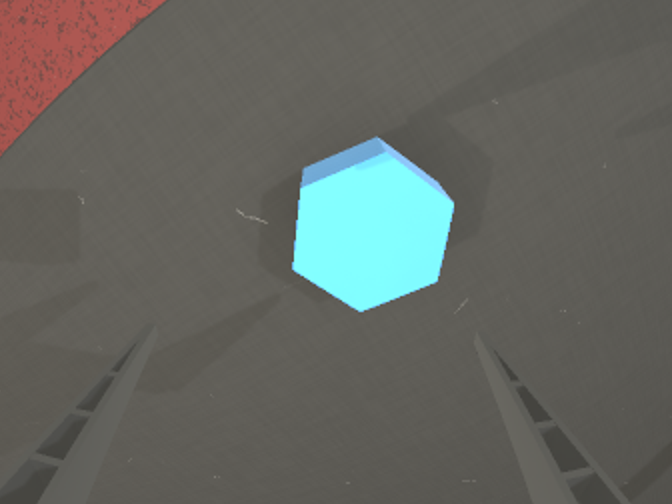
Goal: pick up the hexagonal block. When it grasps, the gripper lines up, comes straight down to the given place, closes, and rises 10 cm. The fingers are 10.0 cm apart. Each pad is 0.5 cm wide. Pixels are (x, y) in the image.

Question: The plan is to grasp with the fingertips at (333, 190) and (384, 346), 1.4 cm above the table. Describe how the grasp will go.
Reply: A finger hits the hexagonal block on the way in.
